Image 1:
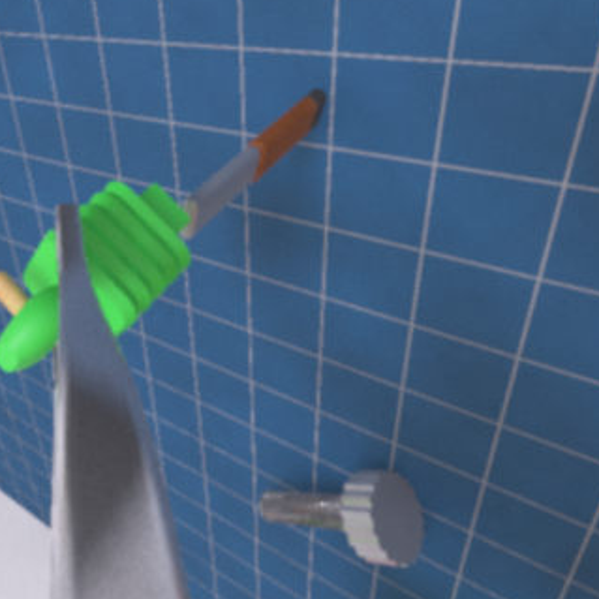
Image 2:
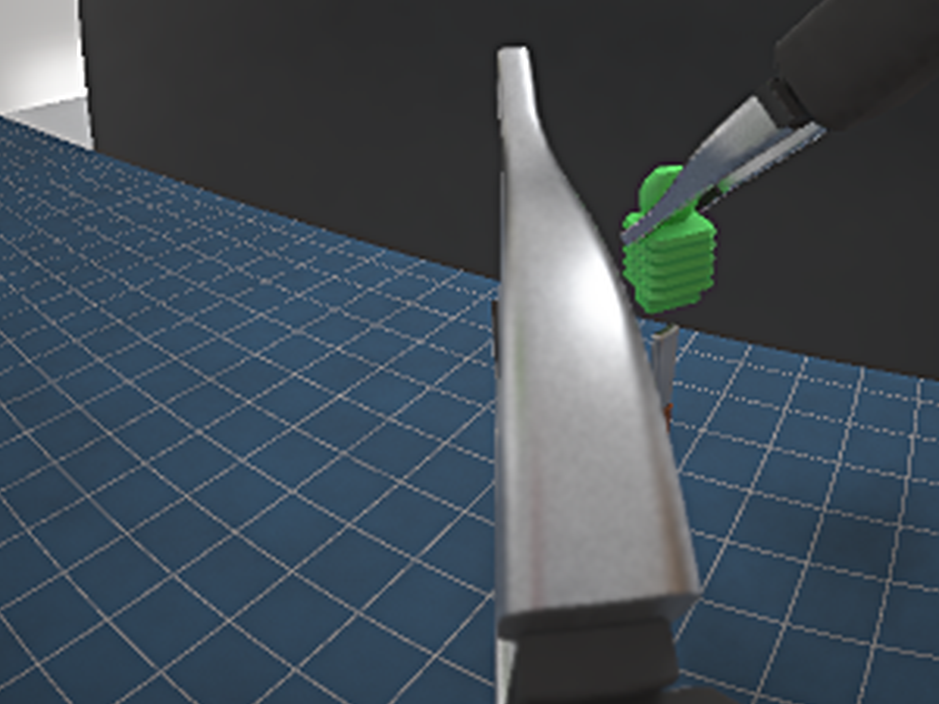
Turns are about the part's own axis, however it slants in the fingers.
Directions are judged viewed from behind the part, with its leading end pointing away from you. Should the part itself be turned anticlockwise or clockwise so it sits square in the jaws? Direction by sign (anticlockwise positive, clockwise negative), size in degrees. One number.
25

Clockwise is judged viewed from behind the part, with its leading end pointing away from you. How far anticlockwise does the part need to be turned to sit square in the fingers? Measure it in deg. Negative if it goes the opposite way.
25

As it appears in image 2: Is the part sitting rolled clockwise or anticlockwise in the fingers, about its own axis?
Clockwise

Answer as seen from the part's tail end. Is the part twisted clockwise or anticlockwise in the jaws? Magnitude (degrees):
25° clockwise
